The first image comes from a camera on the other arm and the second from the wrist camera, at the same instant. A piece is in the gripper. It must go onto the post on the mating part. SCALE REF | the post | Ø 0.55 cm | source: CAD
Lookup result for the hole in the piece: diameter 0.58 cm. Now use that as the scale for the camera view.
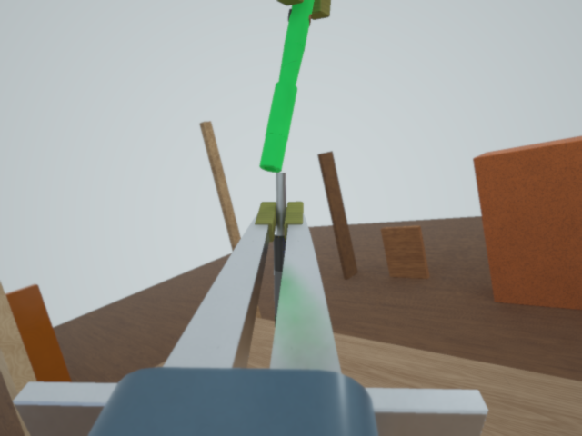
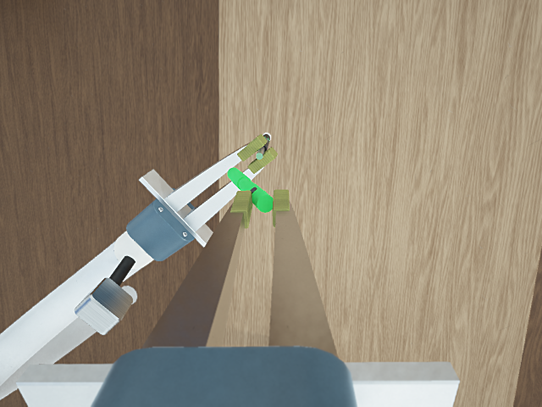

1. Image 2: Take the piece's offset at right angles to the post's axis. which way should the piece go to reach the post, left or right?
right
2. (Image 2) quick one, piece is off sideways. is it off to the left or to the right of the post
to the left
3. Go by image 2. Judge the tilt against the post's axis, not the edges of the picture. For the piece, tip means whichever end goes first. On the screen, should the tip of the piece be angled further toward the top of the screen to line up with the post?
Yes
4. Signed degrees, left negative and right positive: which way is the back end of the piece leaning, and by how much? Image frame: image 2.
+19°
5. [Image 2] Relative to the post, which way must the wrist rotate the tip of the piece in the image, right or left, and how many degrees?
Right, 19 degrees
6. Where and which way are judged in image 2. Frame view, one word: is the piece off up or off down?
down
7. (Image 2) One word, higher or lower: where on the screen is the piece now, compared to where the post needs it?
lower
